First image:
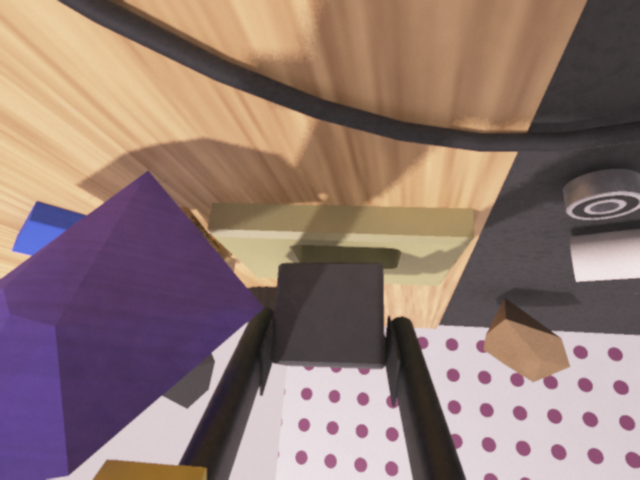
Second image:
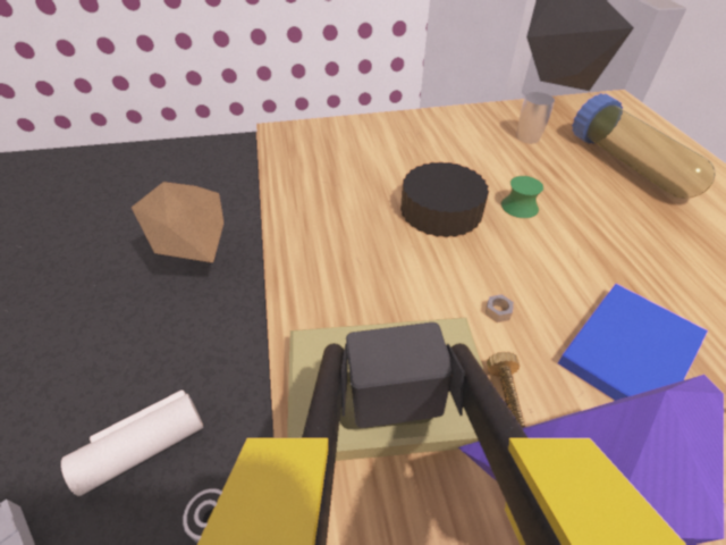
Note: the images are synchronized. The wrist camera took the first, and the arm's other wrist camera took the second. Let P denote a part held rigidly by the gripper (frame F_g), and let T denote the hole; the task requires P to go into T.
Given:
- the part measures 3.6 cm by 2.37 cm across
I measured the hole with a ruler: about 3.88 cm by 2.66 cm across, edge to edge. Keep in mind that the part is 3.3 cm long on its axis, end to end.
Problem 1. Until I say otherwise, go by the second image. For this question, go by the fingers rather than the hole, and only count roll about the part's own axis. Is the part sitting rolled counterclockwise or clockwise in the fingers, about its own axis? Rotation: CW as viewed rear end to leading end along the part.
Counterclockwise

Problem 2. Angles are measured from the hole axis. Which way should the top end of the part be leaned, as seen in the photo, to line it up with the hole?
Right

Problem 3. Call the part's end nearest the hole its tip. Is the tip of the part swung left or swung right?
It's swung right.

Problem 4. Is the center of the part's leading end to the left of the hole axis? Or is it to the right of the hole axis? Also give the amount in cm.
Right, 0.51 cm

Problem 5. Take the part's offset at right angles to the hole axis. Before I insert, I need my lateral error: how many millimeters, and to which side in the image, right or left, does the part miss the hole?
5.1 mm, right

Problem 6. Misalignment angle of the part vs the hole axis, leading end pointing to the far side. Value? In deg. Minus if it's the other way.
0.5

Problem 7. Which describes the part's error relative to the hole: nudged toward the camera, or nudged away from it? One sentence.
It's nudged toward the camera.

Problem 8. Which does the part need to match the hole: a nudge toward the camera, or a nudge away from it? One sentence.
It needs a nudge away from the camera.
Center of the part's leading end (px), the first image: [333, 271]
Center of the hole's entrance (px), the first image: [346, 257]
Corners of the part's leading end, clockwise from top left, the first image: [279, 262], [381, 262], [381, 278], [293, 278]
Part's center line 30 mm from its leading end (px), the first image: [330, 357]
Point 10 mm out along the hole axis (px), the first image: [345, 283]
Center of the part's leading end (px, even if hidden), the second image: [396, 396]
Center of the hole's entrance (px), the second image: [384, 396]
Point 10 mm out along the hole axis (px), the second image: [384, 384]
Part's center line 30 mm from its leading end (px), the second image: [397, 356]
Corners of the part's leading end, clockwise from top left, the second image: [352, 377], [430, 367], [443, 415], [358, 427]
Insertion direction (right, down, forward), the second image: [0.00, 0.69, 0.72]
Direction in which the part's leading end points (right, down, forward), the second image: [0.03, 0.69, 0.73]
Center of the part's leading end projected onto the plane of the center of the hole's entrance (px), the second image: [395, 403]
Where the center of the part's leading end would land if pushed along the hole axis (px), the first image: [334, 254]
